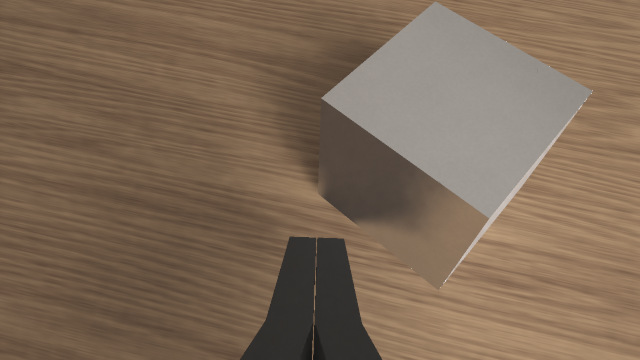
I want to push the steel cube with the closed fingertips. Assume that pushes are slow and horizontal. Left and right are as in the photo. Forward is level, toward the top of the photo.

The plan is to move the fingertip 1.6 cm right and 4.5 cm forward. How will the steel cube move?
It slides, and turns clockwise by about 30° (seen from above).

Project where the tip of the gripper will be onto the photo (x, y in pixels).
(372, 111)

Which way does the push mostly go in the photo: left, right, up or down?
up

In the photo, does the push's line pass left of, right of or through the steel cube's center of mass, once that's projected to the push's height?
Left of it
